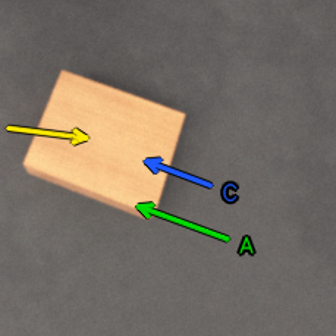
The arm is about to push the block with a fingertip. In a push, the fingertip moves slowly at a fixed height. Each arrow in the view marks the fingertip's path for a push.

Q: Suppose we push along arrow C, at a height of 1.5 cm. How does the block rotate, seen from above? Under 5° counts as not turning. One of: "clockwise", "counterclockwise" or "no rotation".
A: no rotation
